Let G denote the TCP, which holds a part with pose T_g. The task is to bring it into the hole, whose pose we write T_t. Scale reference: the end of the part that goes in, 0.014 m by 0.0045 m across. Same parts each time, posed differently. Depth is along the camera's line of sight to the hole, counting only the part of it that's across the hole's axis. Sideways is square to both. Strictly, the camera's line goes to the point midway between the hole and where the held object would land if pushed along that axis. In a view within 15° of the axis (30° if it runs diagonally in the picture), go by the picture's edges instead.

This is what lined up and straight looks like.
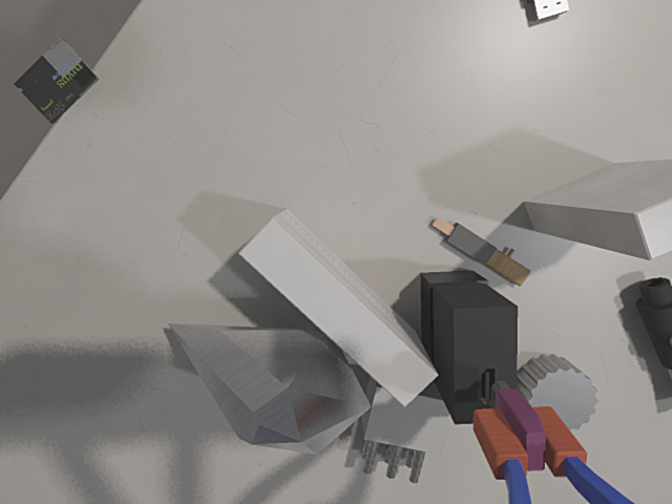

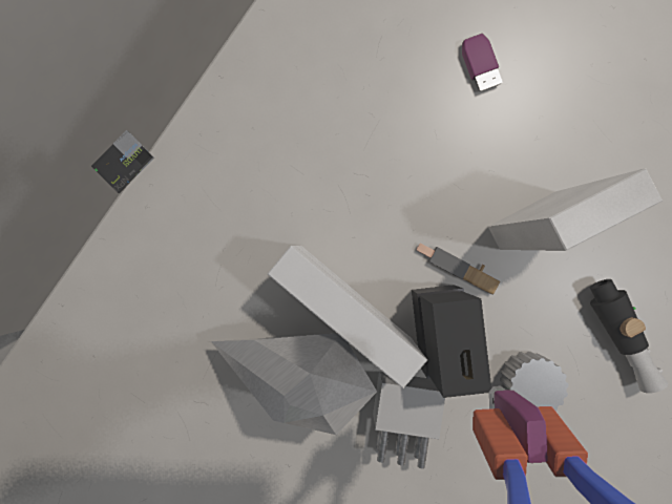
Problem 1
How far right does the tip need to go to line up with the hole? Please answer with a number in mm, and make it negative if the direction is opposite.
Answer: 5
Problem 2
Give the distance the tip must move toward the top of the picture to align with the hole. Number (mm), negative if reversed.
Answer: 0
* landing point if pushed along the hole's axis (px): [456, 364]
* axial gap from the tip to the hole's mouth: 58 mm

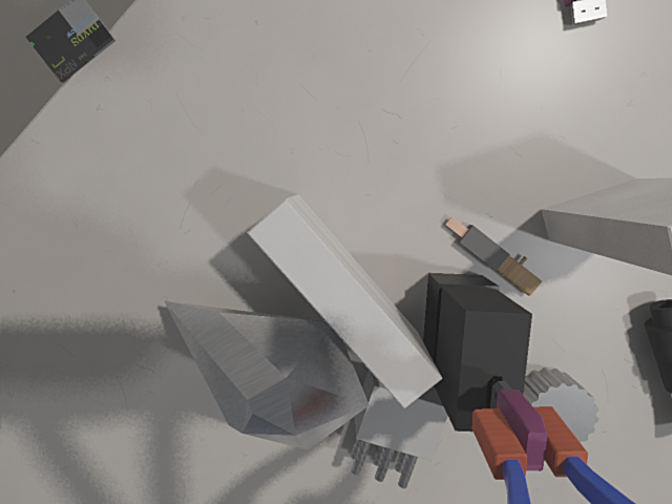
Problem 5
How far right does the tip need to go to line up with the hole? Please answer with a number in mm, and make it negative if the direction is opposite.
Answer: 0
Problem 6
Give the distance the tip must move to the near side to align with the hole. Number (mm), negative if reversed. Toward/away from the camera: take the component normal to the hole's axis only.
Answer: 0
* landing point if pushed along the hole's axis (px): [494, 394]
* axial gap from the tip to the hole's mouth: 3 mm

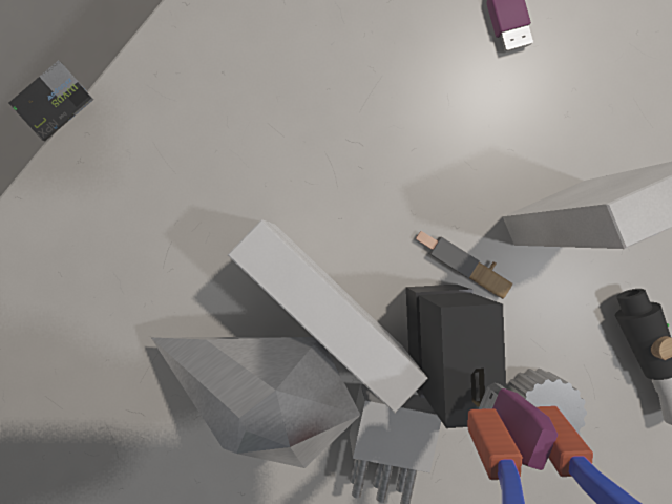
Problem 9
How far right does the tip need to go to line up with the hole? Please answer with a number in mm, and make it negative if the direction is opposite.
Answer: 0
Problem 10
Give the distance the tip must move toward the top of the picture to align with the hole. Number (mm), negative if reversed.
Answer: 2
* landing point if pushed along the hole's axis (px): [478, 391]
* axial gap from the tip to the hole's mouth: 9 mm

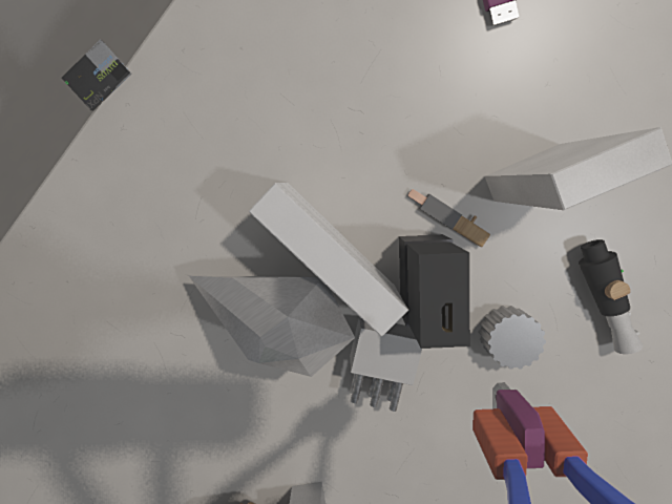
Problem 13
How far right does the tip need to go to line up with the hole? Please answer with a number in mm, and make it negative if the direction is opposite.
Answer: -6
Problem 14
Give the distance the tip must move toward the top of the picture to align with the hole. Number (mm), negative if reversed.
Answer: 14
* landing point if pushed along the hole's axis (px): [457, 344]
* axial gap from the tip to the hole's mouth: 57 mm

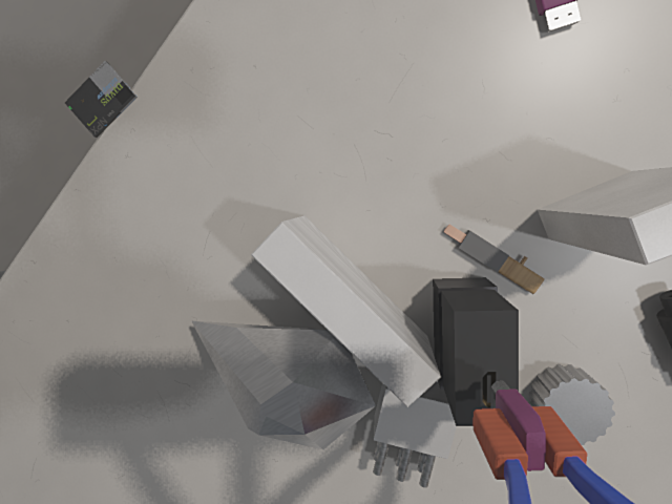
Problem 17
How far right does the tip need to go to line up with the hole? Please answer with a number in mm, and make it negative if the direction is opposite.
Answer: -1
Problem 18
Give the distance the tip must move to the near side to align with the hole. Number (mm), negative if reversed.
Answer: -2
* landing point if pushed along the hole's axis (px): [489, 385]
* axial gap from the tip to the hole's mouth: 12 mm
